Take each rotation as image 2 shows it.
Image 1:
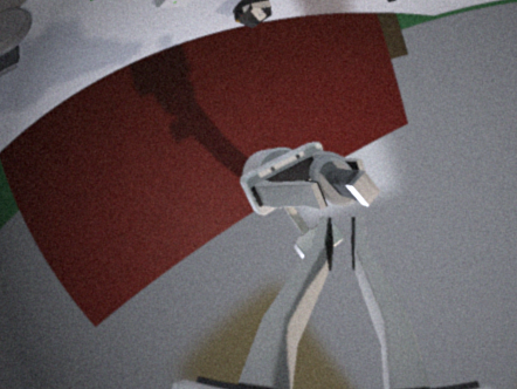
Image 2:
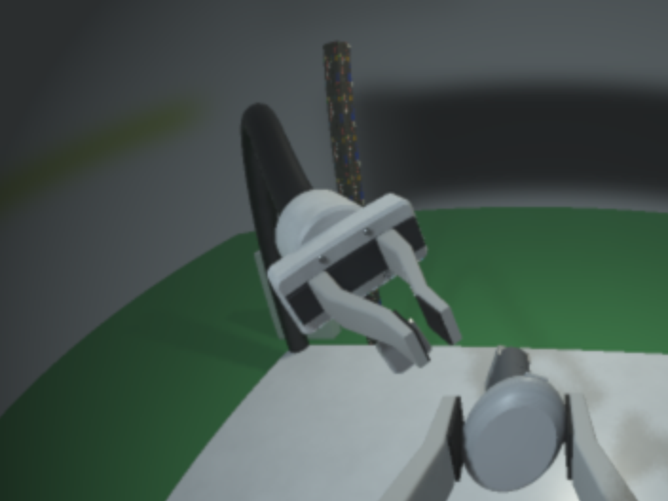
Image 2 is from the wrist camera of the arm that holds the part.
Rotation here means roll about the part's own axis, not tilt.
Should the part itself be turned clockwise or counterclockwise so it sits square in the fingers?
Counterclockwise

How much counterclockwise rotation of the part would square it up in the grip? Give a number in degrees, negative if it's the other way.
21
